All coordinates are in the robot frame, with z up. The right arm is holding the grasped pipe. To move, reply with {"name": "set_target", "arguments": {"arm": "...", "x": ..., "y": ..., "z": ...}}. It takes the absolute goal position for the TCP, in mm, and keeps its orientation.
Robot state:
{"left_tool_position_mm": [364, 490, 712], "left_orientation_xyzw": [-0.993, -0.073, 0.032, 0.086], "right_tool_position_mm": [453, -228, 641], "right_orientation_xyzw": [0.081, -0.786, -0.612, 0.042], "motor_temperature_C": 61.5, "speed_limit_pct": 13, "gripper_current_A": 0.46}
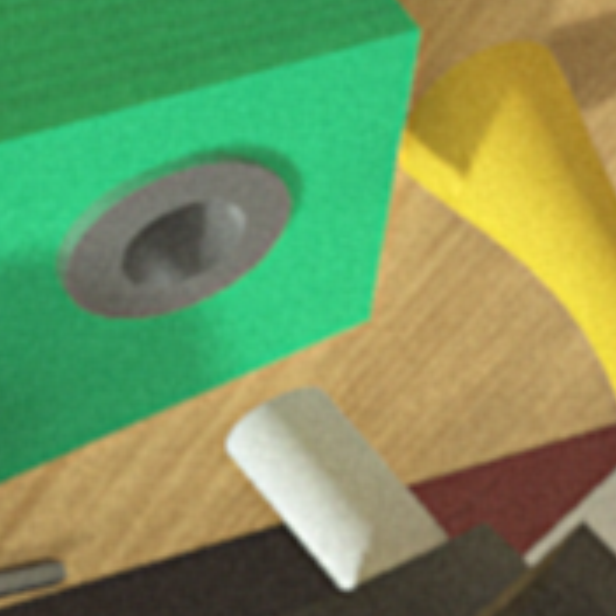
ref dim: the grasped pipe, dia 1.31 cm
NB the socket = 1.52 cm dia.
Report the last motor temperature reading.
61.5 C
